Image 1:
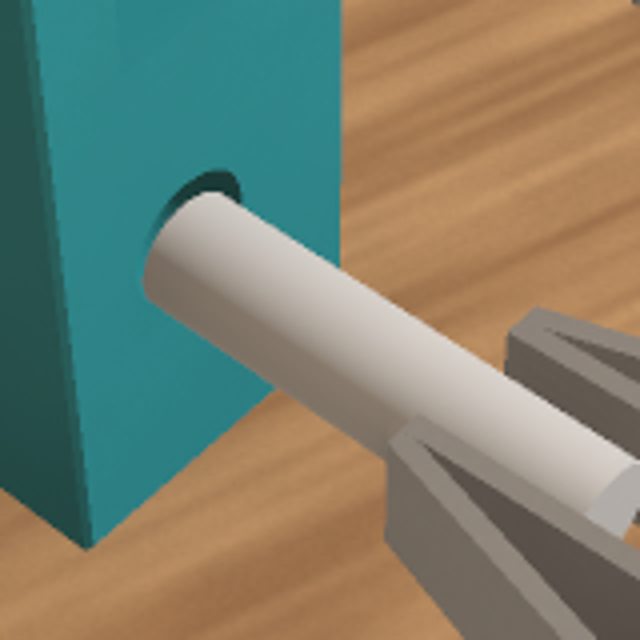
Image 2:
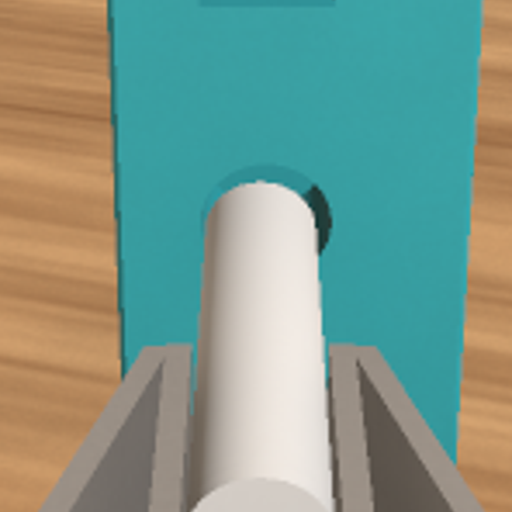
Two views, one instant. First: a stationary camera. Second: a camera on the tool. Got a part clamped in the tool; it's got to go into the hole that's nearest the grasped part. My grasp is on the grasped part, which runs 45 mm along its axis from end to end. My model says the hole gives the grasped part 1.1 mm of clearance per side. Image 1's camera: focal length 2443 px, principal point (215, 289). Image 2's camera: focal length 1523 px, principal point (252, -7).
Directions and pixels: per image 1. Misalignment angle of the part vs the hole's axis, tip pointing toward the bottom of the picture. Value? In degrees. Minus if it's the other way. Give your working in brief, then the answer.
Tip at (187, 248)
30 mm back along its center line: (453, 424)
If it were straight, that would be at (454, 422)
The difference has a component of 2.2 px toward the bottom of the picture
At about 12.16 px/mm, that's 2.2 / 12.16 = 0.2 mm
Its tail end leans asin(0.2 / 30) = 0° that way
Answer: 0
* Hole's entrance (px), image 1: (189, 237)
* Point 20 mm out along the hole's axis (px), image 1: (364, 350)
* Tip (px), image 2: (260, 231)
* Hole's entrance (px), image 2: (266, 222)
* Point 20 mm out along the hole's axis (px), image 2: (267, 333)
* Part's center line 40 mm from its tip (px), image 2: (260, 491)
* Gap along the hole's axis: 0.2 mm
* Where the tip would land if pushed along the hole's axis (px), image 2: (260, 230)
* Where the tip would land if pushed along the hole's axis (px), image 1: (185, 247)
